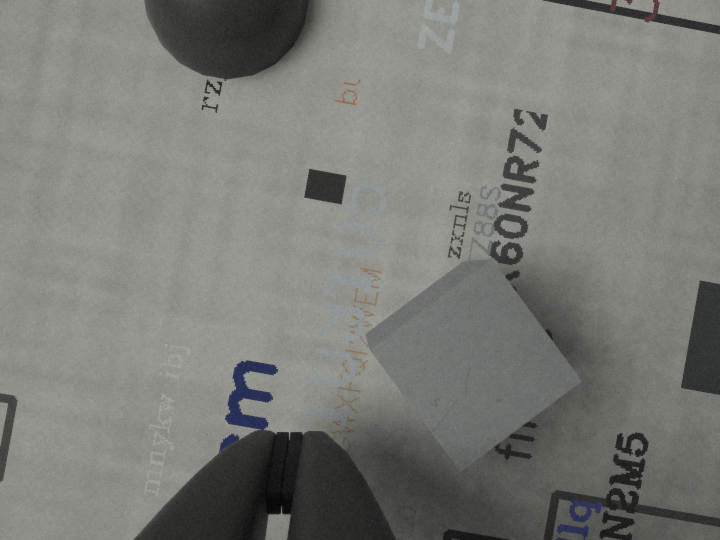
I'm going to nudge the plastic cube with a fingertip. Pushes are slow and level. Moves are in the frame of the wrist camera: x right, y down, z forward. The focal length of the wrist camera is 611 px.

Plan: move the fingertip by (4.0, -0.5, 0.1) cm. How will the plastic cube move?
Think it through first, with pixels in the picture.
The push goes from (290, 440) to (504, 413).
In the picture, it goes mostly right.
The center of mass is at (461, 355). Projected to the push's height, it's at (466, 358).
The push's line passes below the center of mass.
Pushing right, below the center of mass, turns it counterclockwise.
Answer: It slides, and turns counterclockwise by about 50° (seen from above).
